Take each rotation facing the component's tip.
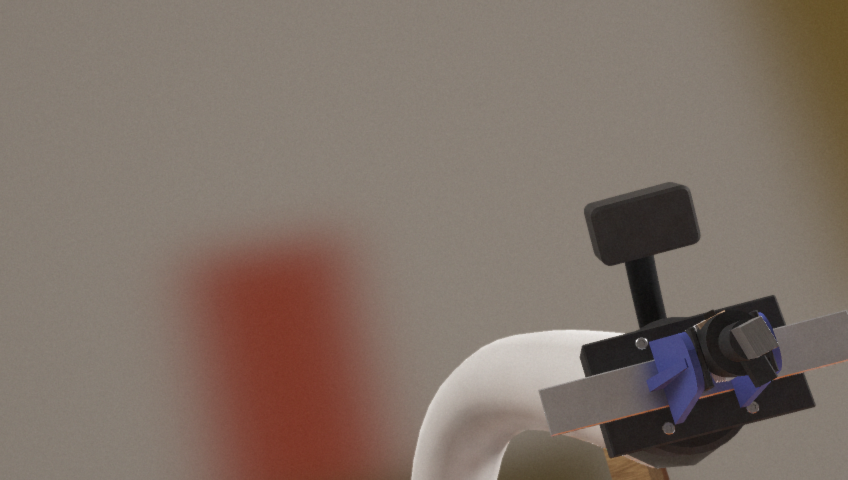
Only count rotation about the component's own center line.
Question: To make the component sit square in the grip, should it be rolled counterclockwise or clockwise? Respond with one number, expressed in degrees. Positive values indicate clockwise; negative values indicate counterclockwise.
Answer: 13
